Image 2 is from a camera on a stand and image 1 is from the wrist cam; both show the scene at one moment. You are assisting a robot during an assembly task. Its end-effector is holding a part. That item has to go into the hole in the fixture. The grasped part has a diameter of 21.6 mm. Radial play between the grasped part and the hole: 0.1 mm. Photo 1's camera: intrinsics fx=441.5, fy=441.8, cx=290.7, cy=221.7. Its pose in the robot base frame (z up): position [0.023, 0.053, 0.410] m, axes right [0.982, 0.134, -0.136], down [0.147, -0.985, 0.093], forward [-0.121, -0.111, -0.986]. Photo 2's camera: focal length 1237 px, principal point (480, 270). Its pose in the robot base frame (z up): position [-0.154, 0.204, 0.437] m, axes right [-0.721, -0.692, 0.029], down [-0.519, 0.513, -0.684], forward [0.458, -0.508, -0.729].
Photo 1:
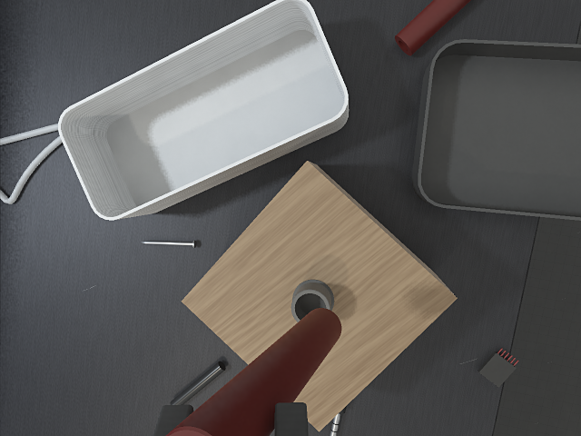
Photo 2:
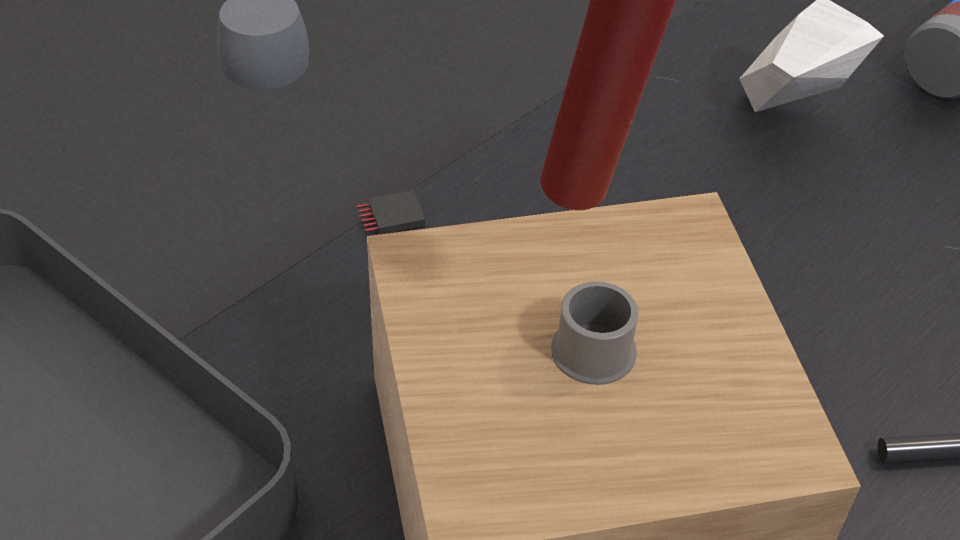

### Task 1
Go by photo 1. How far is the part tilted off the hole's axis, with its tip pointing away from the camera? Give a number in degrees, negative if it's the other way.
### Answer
1
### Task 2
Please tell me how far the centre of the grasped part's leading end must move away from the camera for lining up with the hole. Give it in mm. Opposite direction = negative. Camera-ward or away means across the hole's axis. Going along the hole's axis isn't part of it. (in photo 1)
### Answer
9.9
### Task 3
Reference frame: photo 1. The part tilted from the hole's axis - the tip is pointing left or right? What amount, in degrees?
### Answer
right, 11 degrees
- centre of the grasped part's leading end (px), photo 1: (322, 327)
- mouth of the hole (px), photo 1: (310, 308)
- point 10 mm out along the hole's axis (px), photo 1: (309, 313)
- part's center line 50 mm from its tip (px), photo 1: (295, 356)
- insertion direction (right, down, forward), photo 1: [0.14, -0.09, 0.99]
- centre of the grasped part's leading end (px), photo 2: (573, 183)
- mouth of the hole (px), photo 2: (599, 309)
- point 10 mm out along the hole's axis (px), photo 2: (602, 289)
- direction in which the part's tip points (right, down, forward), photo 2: [-0.14, 0.56, 0.82]
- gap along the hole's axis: 58.3 mm
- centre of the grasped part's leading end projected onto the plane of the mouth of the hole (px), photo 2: (559, 305)
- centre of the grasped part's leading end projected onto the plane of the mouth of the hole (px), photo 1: (328, 299)
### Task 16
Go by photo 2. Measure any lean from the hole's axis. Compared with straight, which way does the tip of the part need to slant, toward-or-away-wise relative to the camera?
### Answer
Toward the camera
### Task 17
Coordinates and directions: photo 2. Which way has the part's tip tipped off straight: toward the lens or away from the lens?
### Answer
Away from the lens, by 7°.
